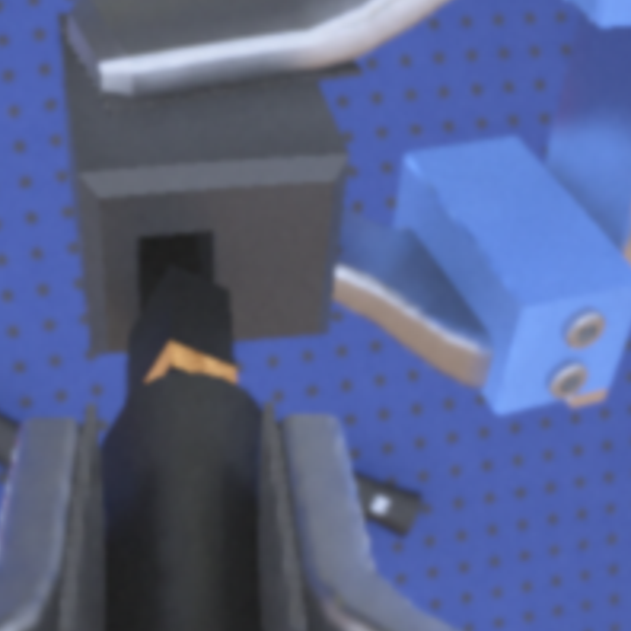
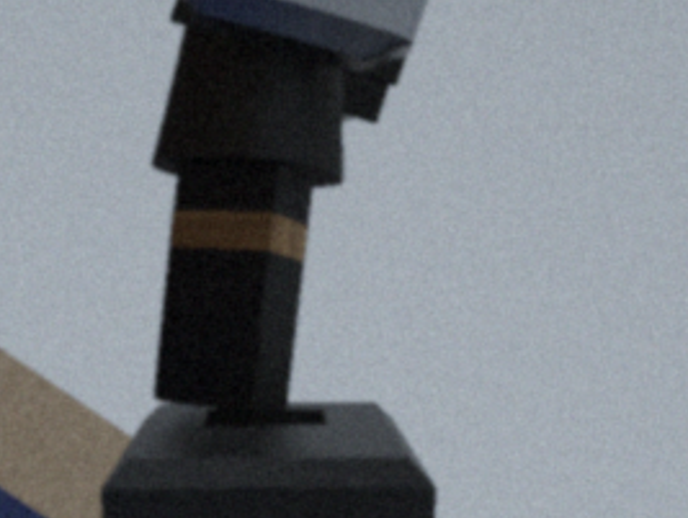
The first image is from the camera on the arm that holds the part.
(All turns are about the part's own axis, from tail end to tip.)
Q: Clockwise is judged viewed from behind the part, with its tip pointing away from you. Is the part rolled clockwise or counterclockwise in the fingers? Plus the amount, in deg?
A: clockwise, 28°
